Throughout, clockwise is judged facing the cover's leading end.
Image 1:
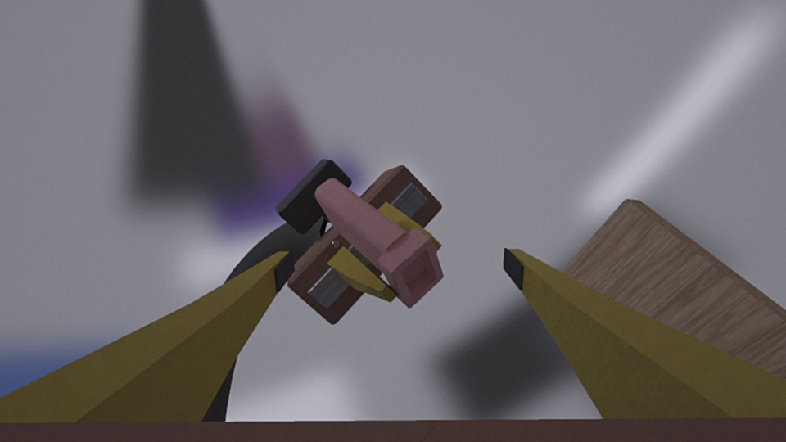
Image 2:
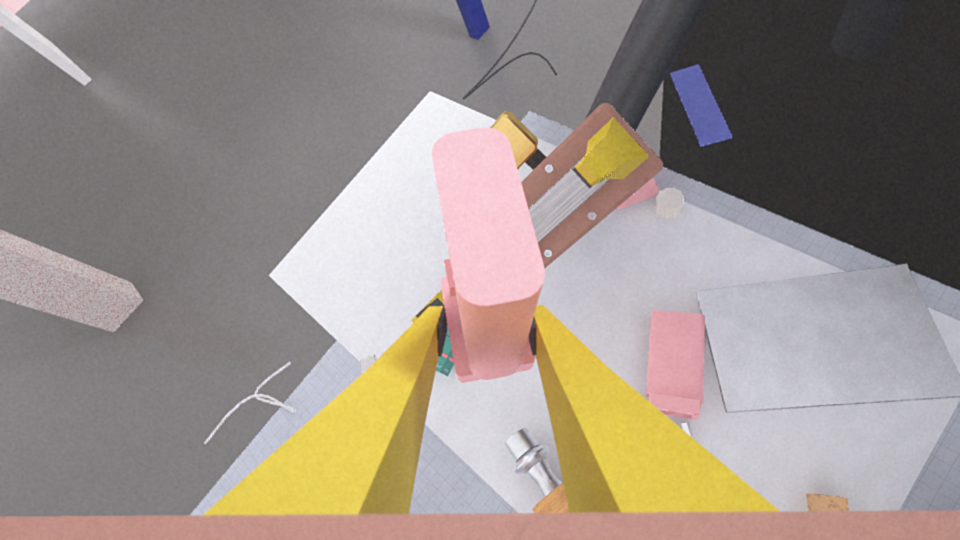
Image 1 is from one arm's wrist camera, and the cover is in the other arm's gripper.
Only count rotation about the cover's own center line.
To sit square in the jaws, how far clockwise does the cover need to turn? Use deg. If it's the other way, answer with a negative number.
-10
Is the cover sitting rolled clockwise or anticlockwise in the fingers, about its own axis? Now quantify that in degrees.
clockwise, 10°
